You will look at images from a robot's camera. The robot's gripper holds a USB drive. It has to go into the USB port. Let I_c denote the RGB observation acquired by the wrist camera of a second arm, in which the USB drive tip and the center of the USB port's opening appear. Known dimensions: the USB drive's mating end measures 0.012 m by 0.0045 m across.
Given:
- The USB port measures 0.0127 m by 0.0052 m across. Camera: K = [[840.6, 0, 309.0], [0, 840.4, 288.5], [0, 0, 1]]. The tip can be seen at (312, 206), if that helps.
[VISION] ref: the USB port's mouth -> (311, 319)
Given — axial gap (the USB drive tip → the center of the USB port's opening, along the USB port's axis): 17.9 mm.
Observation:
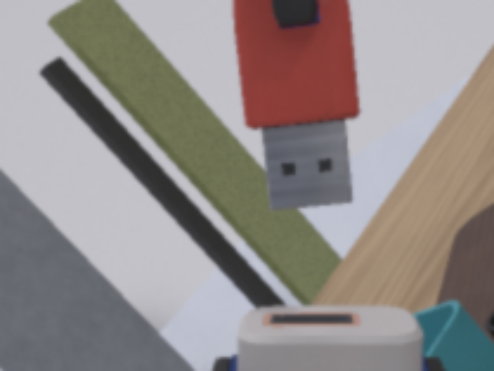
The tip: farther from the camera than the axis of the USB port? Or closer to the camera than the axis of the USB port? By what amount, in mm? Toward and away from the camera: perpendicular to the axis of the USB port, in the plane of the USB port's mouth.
closer, 2 mm
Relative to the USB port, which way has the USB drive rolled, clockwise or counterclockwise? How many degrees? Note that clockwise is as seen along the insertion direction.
clockwise, 4°
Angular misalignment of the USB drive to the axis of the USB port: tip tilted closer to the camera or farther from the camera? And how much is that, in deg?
closer, 6°
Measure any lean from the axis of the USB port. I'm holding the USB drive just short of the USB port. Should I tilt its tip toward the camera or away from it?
Away from the camera.
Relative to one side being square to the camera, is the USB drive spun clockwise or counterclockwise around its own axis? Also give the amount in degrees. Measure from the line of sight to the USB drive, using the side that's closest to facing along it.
clockwise, 4°
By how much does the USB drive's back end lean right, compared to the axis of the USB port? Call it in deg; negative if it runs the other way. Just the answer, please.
-6
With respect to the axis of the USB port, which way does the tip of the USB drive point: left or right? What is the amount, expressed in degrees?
right, 6°
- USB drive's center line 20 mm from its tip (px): (297, 66)
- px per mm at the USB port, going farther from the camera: 1.8
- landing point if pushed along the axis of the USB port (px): (312, 322)
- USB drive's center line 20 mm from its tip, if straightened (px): (312, 65)
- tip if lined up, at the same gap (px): (311, 204)
